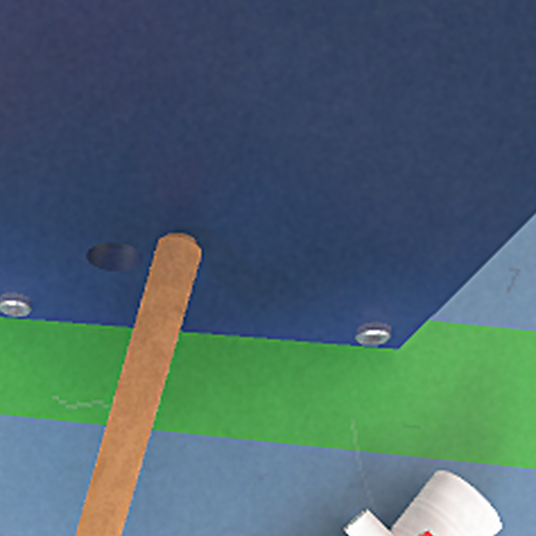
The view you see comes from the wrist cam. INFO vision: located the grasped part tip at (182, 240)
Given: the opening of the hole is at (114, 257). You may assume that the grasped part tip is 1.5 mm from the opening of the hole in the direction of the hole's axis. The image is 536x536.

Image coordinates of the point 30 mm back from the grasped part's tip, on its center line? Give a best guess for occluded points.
(104, 515)
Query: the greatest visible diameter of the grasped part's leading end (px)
30 px
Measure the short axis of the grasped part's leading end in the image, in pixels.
13 px
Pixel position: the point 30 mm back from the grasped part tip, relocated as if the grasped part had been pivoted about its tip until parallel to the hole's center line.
(159, 520)
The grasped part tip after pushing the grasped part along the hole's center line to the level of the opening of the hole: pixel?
(183, 226)
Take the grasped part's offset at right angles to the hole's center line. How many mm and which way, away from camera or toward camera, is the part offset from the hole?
7 mm toward the camera.
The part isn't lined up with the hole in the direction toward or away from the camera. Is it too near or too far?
Too near
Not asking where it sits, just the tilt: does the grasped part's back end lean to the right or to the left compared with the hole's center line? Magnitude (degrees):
left, 11°
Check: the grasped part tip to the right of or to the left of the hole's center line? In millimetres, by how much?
right, 7 mm
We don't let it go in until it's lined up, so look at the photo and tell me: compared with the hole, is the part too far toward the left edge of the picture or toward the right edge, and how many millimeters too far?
Toward the right edge, 7 mm
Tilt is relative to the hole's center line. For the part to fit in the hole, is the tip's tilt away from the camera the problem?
No
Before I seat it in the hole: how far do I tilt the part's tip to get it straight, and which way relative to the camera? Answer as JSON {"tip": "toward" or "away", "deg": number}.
{"tip": "away", "deg": 5}
